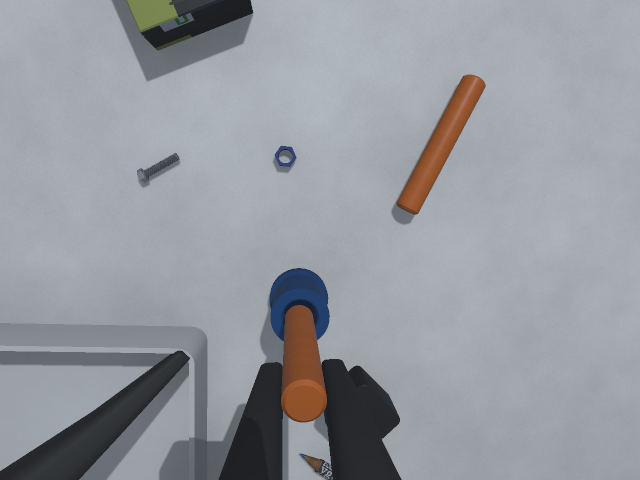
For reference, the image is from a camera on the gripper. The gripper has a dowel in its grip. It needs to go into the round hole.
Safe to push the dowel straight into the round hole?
Yes. It's lined up and straight, so guide it straight in.

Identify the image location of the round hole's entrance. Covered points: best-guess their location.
(300,317)

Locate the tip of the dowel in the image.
(299,318)

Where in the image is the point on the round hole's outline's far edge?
(301,334)

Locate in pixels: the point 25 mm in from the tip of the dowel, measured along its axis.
(300,338)

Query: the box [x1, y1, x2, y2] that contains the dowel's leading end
[287, 306, 310, 329]

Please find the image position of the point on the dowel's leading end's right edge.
(310,317)

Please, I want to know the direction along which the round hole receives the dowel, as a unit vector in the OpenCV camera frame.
[-0.06, -0.13, 0.99]

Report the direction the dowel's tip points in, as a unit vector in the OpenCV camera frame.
[-0.06, -0.13, 0.99]

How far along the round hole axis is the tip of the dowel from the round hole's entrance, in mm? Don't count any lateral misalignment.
2.4 mm

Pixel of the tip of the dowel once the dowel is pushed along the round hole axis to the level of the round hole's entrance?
(298,316)

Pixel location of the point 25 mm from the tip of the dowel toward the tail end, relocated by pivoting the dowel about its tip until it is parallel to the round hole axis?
(300,338)
